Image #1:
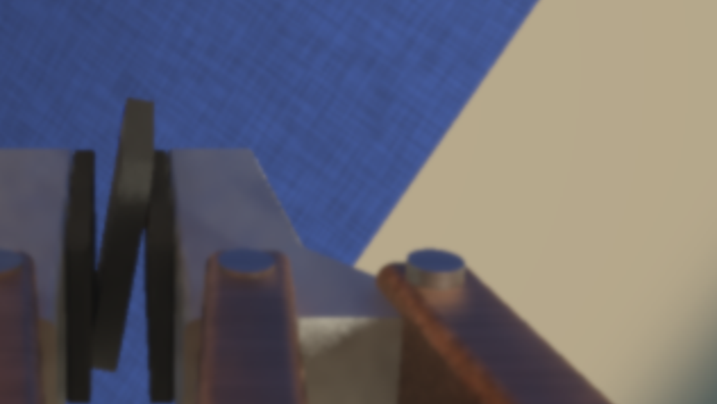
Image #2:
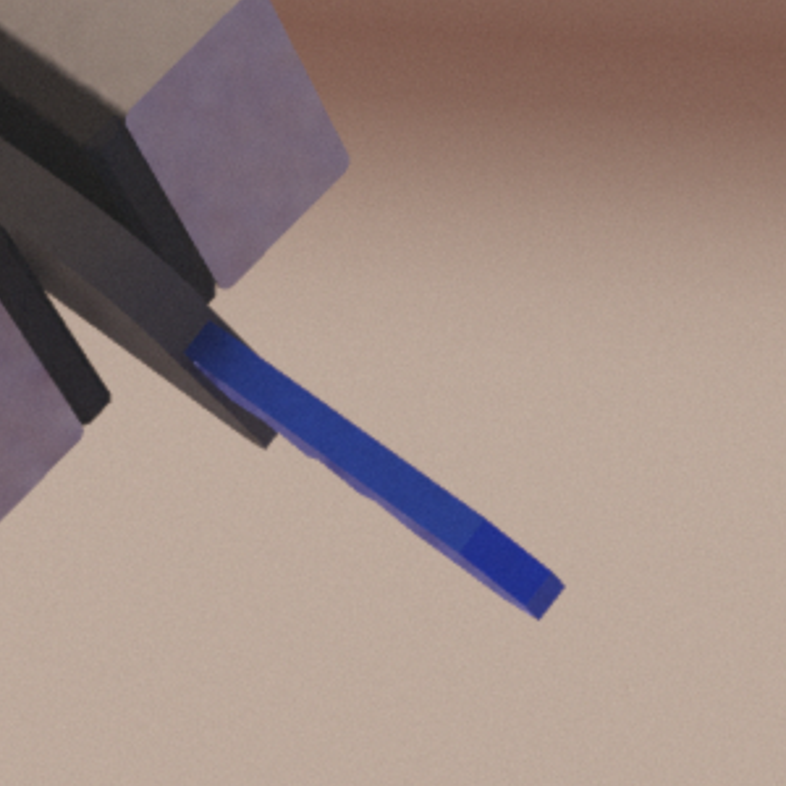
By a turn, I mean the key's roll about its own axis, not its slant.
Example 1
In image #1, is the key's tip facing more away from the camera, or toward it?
away
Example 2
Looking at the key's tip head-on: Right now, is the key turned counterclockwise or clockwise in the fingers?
counterclockwise
